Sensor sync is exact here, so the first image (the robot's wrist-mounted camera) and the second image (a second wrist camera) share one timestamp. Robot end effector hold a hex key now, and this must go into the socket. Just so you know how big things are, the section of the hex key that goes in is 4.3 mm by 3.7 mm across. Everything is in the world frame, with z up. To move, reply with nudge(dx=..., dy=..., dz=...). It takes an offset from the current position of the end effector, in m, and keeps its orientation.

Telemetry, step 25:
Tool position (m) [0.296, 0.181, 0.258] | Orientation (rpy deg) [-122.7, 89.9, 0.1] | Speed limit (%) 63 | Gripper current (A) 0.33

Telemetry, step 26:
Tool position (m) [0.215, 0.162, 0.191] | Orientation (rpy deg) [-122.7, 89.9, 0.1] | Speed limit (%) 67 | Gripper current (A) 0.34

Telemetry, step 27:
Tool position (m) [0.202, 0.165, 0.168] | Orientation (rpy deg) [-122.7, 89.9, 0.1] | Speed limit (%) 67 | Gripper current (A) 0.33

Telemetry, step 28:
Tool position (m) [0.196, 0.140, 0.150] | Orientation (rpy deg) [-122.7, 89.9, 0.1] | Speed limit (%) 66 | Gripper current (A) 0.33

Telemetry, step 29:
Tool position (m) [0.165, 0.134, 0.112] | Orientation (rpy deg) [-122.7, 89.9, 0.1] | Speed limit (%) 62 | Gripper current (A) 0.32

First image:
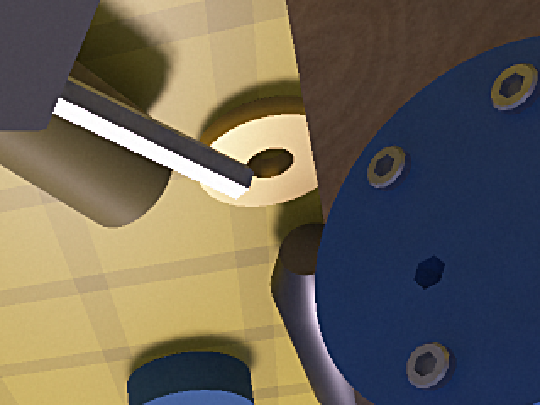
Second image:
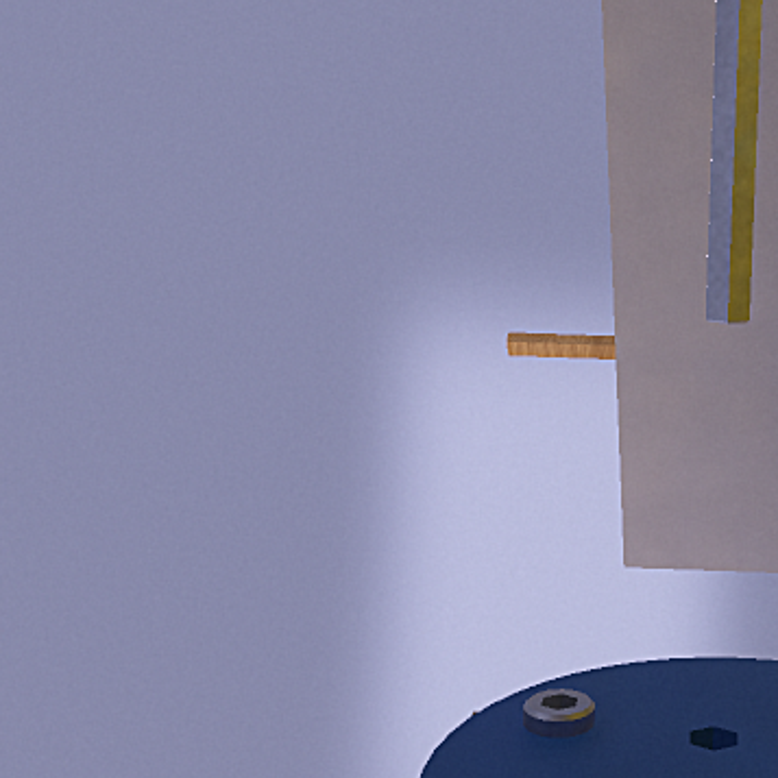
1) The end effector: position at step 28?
[0.196, 0.140, 0.150]
